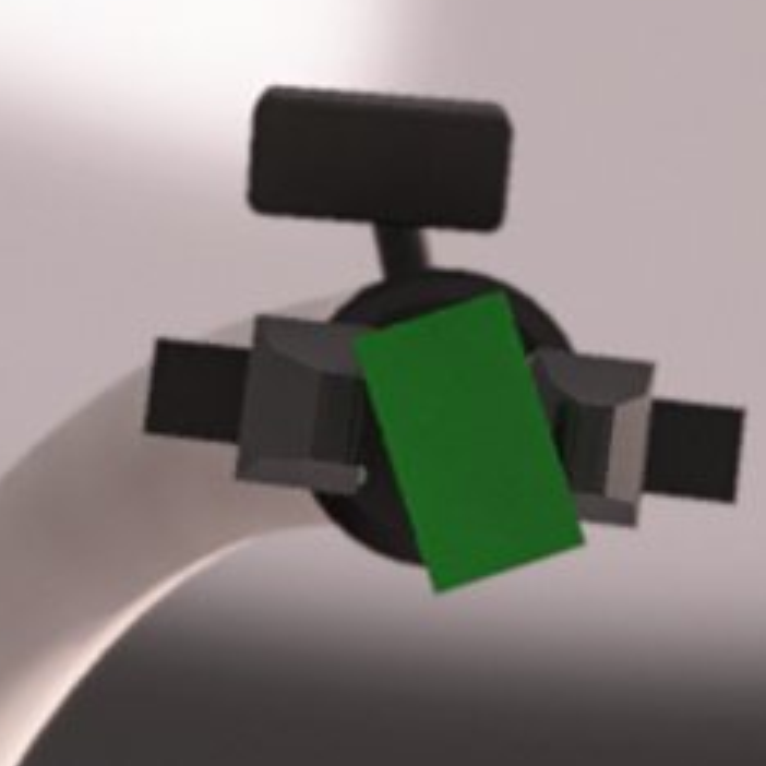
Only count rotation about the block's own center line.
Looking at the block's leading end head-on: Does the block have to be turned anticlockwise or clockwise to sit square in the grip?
Clockwise
